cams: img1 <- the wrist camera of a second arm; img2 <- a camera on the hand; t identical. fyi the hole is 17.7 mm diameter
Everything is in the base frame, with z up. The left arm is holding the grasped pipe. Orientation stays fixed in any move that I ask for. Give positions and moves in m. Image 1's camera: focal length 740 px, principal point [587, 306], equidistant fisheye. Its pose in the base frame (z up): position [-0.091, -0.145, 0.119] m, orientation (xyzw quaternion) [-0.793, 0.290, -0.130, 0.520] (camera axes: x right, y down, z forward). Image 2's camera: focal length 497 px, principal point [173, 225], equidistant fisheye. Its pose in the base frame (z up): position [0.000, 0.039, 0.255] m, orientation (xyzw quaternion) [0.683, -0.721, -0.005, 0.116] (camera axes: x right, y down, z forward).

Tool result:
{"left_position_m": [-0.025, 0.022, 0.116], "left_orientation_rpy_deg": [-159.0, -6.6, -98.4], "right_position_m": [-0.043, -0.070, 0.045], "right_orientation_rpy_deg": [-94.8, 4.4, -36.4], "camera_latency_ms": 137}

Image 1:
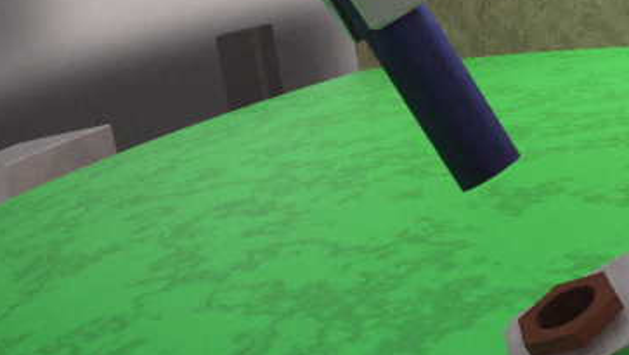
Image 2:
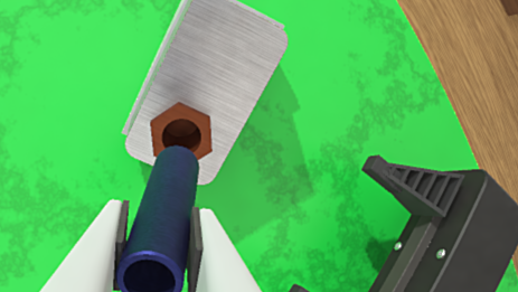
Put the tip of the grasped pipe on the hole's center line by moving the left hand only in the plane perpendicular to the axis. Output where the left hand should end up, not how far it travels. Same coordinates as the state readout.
[-0.027, 0.020, 0.116]
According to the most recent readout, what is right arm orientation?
[-94.8, 4.4, -36.4]
